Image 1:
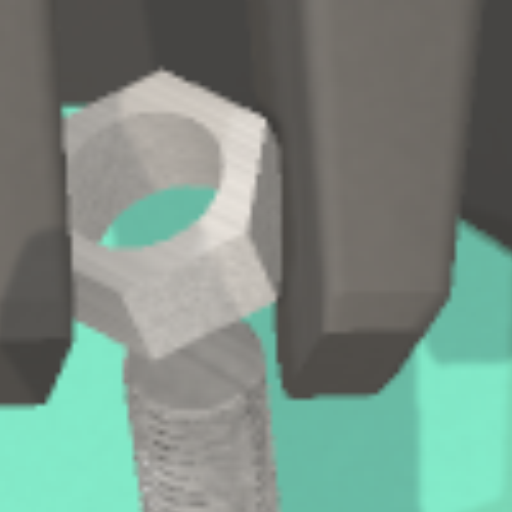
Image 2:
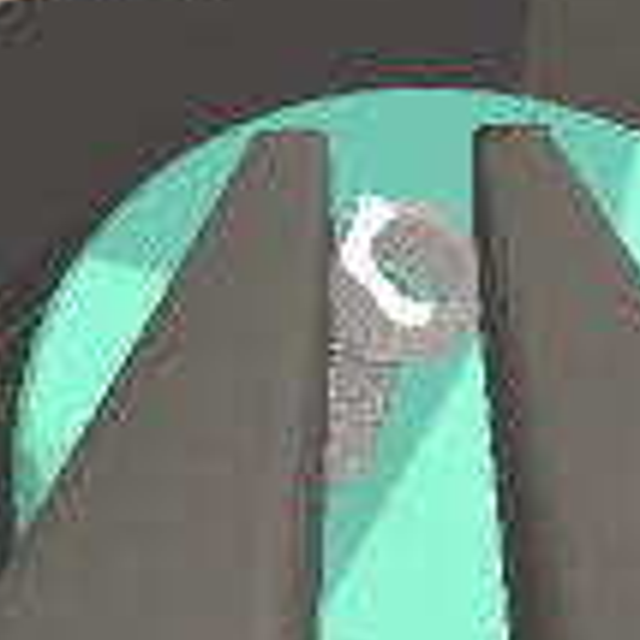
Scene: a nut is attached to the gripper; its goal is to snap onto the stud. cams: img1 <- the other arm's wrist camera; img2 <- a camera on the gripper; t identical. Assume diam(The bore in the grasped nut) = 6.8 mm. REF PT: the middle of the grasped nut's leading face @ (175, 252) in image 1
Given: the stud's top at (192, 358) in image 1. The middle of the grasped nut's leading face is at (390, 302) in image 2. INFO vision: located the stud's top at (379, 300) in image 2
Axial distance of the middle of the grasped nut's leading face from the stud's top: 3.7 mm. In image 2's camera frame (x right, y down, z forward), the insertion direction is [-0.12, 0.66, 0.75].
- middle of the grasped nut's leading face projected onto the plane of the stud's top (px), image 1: (182, 308)
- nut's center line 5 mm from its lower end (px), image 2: (418, 260)
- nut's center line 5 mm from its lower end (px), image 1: (142, 180)
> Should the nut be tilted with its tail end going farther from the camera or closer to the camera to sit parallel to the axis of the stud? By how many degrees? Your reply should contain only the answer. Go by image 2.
4 degrees closer
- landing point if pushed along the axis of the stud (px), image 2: (381, 332)
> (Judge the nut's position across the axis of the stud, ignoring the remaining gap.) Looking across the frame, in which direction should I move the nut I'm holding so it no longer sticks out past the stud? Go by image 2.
To the left.
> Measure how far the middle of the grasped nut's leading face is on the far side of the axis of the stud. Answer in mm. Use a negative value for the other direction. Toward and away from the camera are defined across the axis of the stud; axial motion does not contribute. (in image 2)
-2.6
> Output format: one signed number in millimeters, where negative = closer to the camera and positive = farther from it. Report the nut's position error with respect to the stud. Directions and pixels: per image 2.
-2.6
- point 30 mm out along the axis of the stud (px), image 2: (467, 2)
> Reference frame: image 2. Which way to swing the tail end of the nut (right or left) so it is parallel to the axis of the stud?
left
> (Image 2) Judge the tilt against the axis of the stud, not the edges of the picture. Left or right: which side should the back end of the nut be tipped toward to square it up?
Left
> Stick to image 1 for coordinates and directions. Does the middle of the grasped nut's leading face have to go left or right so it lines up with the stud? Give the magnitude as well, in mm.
0.2 mm right
